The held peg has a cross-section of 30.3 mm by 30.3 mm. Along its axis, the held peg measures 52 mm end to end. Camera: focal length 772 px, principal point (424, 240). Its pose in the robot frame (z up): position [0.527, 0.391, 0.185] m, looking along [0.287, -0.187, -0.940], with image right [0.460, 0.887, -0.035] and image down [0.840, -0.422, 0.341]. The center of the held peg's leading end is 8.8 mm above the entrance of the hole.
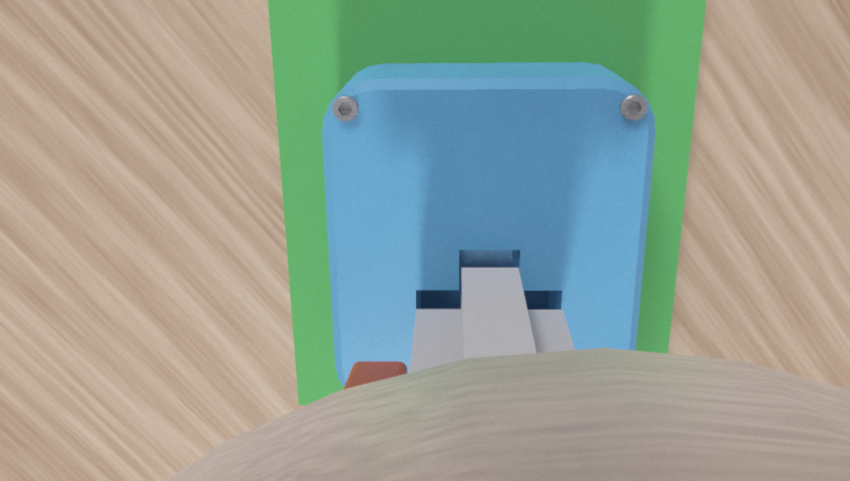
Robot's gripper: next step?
It's lined up and straight, so slide it straight in.
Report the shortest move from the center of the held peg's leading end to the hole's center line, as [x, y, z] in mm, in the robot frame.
[0.3, 0.2, 0.0]
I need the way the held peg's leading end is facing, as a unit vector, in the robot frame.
[0.00, 0.00, -1.00]
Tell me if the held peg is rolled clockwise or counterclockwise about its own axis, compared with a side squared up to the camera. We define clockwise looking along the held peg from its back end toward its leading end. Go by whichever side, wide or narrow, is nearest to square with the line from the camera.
clockwise
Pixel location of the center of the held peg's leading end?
(488, 334)
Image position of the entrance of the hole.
(488, 317)
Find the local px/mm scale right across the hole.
4.5
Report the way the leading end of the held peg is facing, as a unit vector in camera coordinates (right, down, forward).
[0.03, -0.34, 0.94]
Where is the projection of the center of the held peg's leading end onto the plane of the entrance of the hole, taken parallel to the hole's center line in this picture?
(486, 316)
